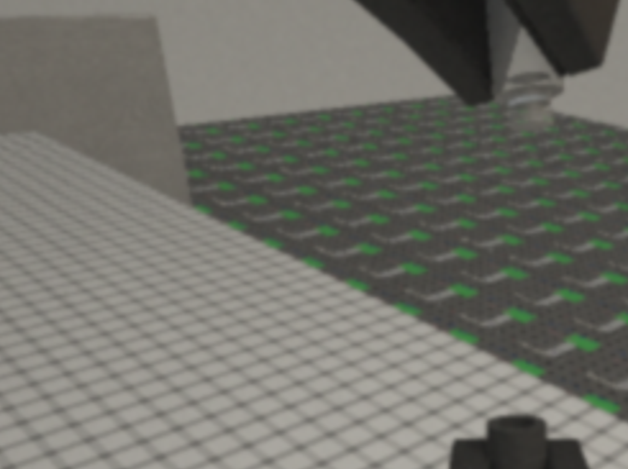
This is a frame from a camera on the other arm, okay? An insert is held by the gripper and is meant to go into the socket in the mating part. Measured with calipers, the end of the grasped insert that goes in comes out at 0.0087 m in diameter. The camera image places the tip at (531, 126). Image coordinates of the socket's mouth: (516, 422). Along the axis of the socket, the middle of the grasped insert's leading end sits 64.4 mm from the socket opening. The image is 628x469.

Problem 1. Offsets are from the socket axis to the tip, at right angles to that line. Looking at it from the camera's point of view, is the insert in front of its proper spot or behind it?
front
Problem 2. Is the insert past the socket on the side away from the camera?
No
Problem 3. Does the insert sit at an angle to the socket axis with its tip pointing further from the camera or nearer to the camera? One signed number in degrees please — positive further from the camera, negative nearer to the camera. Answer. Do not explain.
-6
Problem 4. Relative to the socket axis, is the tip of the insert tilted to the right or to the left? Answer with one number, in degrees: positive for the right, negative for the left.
4
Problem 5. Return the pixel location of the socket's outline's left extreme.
(496, 422)
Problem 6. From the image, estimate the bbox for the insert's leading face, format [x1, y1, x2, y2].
[511, 121, 551, 130]
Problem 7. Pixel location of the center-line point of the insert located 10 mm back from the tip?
(527, 72)
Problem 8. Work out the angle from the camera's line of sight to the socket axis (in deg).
73
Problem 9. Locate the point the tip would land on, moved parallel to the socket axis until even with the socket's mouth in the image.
(531, 426)
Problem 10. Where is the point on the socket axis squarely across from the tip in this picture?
(513, 128)
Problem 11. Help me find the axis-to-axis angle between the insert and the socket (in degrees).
8
